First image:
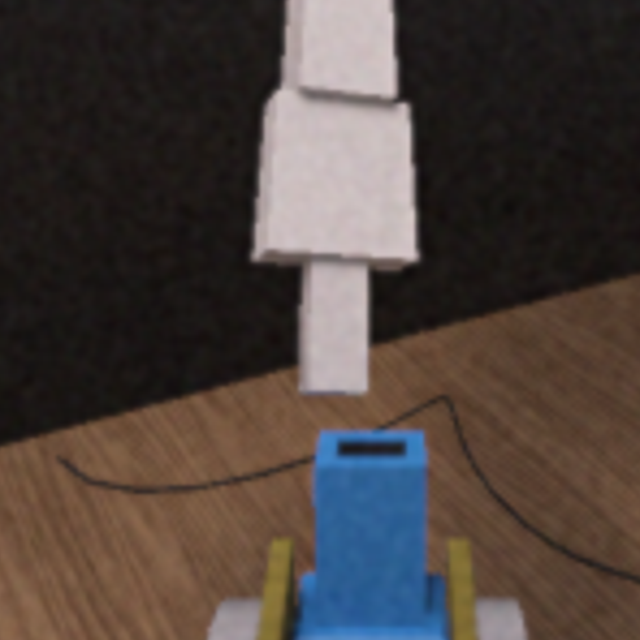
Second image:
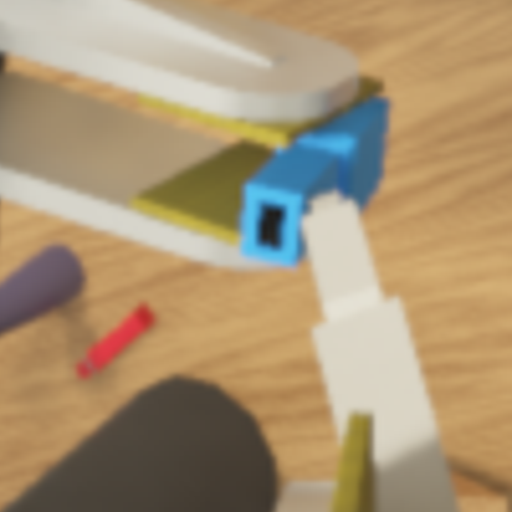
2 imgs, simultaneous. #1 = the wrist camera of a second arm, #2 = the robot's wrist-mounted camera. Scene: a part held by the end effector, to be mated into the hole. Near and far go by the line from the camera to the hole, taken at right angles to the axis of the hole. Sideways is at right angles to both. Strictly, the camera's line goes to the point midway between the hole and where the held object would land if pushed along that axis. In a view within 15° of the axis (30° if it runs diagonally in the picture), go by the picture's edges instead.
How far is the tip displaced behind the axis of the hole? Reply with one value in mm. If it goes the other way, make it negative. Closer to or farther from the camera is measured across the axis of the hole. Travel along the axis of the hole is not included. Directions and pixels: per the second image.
-5.7

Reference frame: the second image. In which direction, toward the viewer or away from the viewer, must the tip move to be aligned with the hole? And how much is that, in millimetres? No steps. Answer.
Away, 5.7 mm

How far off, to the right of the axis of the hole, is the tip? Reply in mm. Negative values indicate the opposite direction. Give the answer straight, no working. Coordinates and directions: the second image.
3.6

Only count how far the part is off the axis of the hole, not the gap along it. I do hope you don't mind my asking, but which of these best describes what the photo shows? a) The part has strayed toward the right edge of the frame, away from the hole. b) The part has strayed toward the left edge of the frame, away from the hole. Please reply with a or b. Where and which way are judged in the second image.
a

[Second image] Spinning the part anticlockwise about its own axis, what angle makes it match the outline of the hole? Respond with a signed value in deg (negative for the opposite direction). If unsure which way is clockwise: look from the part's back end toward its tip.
-20

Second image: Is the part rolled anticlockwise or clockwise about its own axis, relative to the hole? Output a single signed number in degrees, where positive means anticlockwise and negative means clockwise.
20

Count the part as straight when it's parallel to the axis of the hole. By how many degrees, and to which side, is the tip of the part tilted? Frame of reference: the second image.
22° to the left

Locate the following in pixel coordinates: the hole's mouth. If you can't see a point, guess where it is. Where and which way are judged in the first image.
(371, 448)

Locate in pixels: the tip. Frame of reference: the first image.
(332, 393)

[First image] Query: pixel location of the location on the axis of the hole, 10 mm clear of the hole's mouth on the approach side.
(370, 304)

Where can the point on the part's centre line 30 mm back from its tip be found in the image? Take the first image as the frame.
(338, 25)

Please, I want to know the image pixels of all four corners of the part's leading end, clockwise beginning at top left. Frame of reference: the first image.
(299, 394), (308, 390), (366, 392), (356, 395)

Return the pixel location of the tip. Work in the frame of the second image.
(330, 216)

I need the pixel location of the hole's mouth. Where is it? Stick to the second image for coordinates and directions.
(270, 226)

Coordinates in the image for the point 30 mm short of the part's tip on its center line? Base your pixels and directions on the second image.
(385, 419)

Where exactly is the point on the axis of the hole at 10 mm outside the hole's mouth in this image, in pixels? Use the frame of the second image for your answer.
(226, 276)

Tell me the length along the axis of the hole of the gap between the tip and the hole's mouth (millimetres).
1.5 mm

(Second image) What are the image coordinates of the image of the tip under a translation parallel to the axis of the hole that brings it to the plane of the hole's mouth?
(335, 209)

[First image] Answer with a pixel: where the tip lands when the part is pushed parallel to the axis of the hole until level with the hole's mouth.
(332, 412)

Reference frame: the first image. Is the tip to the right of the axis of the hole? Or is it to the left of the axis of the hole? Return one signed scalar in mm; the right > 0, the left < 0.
-2.7

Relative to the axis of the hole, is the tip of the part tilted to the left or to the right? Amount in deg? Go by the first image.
Left, 1°
